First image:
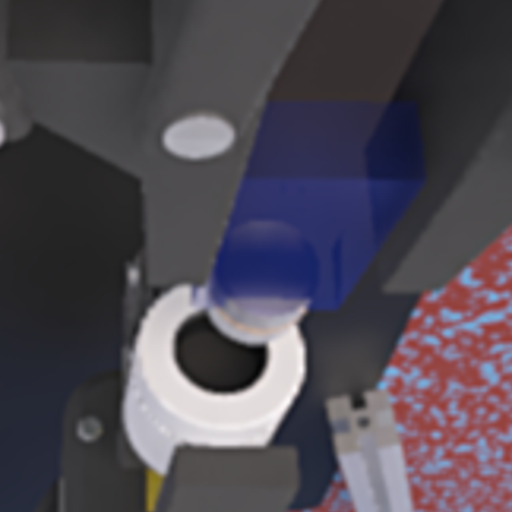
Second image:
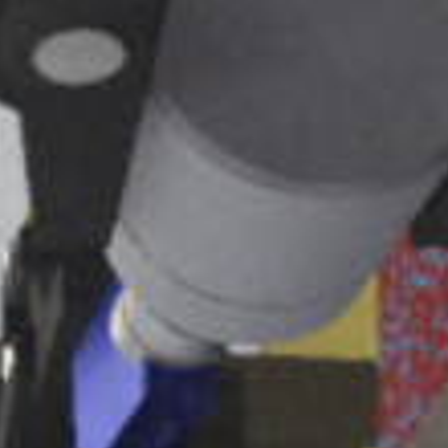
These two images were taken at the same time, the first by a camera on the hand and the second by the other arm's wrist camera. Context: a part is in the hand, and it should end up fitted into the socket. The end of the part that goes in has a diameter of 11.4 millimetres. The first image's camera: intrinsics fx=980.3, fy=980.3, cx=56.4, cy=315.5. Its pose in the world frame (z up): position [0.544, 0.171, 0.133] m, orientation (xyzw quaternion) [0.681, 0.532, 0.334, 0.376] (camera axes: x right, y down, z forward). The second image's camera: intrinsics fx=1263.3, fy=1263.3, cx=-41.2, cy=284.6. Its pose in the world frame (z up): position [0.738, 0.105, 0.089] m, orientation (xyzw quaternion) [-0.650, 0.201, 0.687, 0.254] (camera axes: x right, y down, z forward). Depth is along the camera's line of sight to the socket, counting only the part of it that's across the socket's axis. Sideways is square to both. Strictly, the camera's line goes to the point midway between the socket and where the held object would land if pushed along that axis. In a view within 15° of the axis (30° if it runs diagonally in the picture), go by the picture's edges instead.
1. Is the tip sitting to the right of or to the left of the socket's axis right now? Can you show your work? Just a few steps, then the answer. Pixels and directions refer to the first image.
Tip at [253, 298], socket at [220, 350]
Gap along the axis ≈ 15.4 mm
Pushed straight in, it lands at [230, 354]
Its miss has a component of 10.8 px to the right
Scale that way ≈ 7.7 px/mm
Offset = 10.8 / 7.7 = 1.4 mm
Answer: Right
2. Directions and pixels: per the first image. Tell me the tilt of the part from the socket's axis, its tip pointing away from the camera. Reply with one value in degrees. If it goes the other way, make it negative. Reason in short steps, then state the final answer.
Tip at [253, 298]
30 mm back along its center line: [309, 175]
If it were straight, that would be at [315, 142]
The difference has a component of 32.2 px nearer to the camera
At about 8.93 px/mm, that's 32.2 / 8.93 = 3.6 mm
Its back end leans asin(3.6 / 30) = 7° that way, so its tip points further from the camera
Answer: +7
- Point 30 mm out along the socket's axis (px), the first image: [266, 228]
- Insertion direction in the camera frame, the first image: [-0.01, 0.46, 0.89]
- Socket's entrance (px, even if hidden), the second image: [237, 219]
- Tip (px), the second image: [196, 286]
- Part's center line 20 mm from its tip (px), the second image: [141, 370]
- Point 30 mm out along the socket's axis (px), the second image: [177, 358]
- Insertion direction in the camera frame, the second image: [0.00, -0.42, -0.91]
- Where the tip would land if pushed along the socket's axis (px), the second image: [229, 204]
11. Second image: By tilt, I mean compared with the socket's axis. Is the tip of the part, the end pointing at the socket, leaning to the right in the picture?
Yes
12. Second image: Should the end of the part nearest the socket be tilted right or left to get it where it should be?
left
